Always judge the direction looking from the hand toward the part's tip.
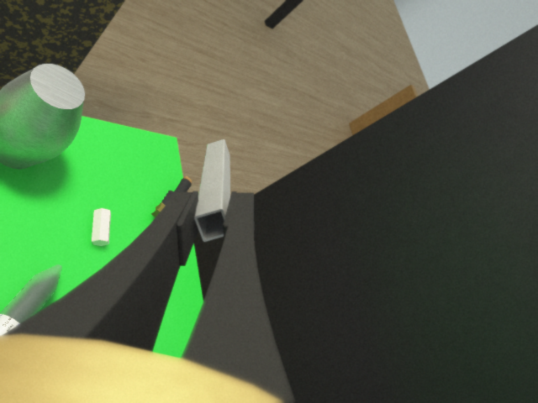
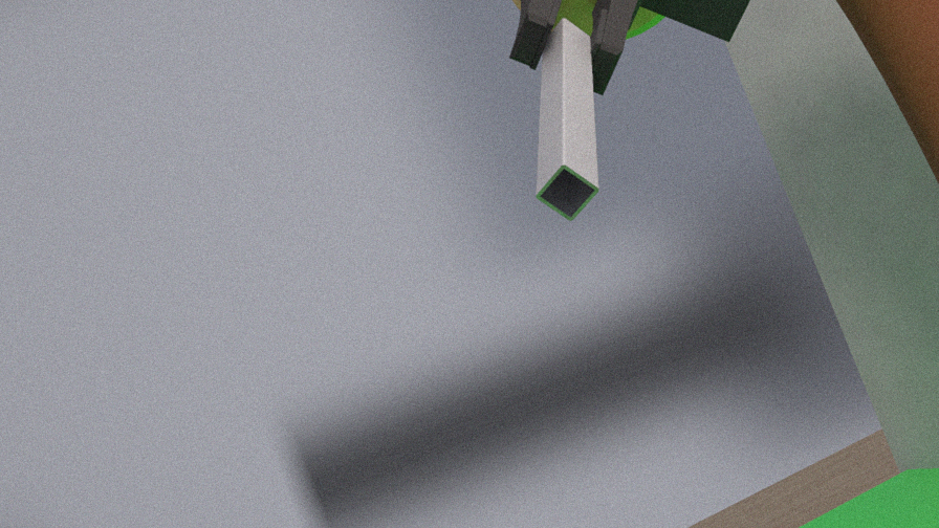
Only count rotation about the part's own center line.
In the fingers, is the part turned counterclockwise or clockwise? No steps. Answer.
Counterclockwise
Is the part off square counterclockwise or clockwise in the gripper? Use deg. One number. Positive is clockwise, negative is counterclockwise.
-16
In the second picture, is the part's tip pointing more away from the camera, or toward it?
Toward
